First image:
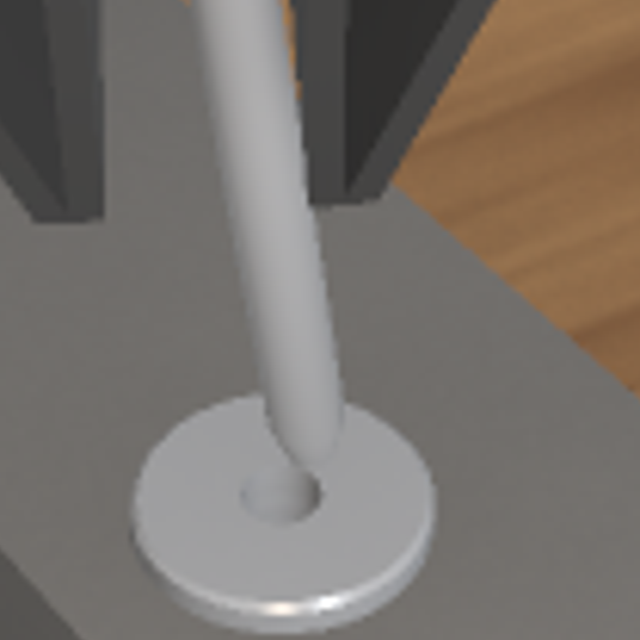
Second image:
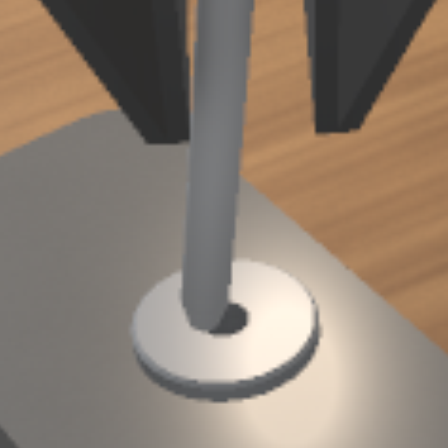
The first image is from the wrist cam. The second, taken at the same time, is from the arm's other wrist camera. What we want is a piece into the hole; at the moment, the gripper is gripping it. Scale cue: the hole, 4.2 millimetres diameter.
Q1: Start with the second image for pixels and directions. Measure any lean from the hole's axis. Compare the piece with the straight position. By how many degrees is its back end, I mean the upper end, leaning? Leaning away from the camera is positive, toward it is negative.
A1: -2°
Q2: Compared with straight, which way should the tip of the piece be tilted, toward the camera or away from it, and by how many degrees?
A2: Toward the camera, 2°
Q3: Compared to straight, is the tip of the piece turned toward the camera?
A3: No
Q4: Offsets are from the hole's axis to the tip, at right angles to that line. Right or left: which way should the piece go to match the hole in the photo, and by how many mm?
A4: Right, 2 mm
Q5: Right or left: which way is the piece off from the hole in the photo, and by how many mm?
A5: Left, 2 mm
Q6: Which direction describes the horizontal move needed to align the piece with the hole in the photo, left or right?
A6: Right
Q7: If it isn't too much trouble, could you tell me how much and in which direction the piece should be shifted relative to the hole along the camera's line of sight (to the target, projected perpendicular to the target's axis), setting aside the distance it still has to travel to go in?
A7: 2 mm away from the camera
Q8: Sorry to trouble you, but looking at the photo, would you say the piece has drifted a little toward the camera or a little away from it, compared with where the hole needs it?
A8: toward
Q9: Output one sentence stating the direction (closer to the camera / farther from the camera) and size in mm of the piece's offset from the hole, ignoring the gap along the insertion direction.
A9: The piece is 2 mm closer to the camera.
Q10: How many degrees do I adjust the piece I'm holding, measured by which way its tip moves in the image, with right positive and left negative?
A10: 8°
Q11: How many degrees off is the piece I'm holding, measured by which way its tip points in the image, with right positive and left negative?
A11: -8°
